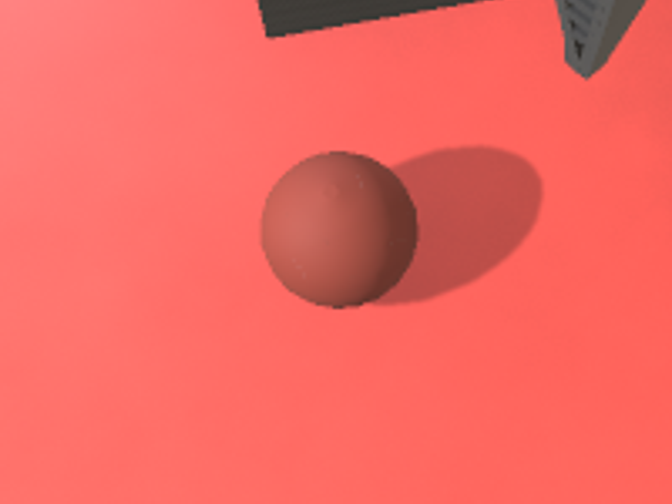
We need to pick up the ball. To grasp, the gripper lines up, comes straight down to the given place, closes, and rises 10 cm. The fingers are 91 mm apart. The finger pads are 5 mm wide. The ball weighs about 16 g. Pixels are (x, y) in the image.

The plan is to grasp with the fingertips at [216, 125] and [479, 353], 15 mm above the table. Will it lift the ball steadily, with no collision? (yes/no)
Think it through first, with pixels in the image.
Way in: clear.
The fingers overlap it by 22 mm from their tips.
Width at the pads: 37 mm
Once gripped, the pads press on it head-on.
Weight: about 16 g
Center of mass: [339, 229], 1 mm horizontally from the middle of where it's gripped
The pads can hold that.
Answer: yes
